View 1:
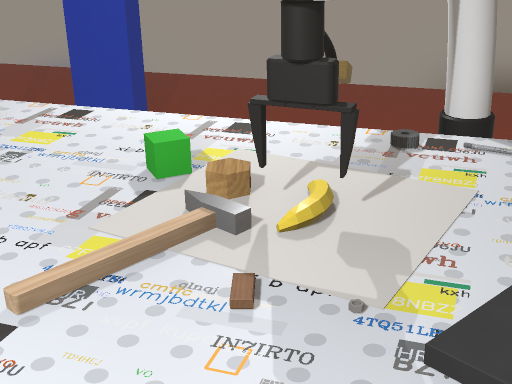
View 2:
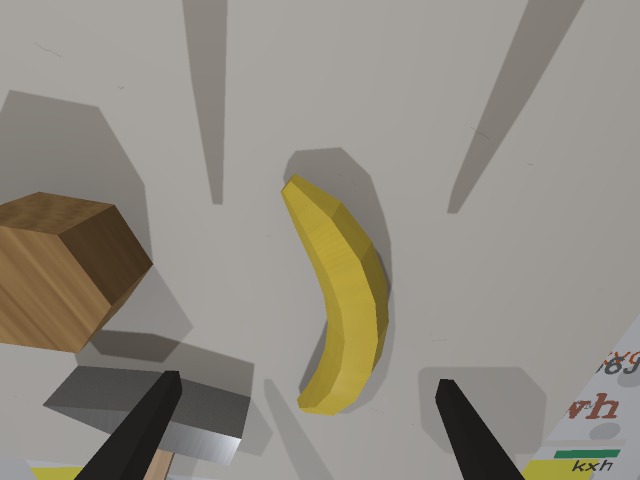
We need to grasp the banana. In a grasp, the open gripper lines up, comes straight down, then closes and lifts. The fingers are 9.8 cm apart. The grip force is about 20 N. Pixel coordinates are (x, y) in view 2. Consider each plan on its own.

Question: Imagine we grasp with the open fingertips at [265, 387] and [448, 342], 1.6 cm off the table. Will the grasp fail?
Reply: Yes

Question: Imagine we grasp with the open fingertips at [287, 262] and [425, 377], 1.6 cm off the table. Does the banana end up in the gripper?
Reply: No.

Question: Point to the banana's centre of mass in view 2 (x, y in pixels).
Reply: [343, 321]

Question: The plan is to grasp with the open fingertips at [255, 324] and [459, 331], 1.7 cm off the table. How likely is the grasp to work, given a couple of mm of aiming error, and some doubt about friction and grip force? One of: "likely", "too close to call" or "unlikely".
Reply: too close to call

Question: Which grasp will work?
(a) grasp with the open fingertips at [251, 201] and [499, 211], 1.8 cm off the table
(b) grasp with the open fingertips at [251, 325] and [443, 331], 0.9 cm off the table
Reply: (b)
